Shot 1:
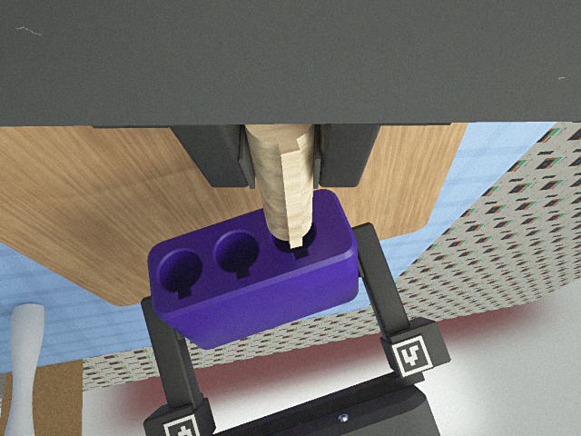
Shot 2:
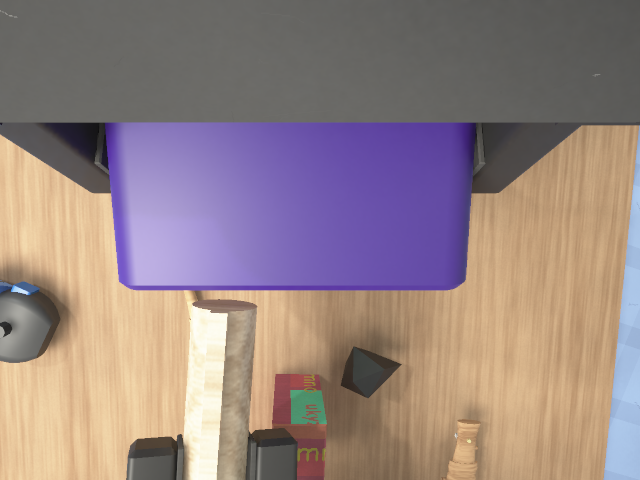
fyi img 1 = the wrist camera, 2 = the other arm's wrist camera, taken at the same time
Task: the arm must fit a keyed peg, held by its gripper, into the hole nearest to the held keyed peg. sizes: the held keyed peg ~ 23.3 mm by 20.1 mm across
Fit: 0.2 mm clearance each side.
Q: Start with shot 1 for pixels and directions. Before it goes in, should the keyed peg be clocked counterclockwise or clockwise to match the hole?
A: counterclockwise
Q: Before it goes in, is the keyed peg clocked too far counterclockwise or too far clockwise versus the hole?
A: clockwise
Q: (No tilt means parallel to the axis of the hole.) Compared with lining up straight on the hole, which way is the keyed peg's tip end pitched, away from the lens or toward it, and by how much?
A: Away from the lens, 9°
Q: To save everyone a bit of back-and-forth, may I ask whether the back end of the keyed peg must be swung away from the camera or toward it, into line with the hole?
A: Away
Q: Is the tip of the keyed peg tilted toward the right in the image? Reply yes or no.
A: no
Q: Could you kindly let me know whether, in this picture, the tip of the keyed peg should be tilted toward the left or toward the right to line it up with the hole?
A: The tip should be tilted toward the right.
